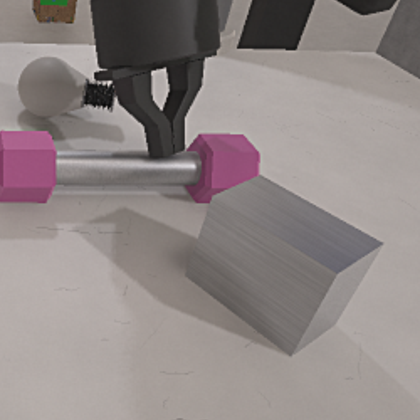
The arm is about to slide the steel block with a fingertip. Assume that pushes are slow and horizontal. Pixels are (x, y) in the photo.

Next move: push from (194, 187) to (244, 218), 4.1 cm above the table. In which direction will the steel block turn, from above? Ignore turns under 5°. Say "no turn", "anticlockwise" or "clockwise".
no turn
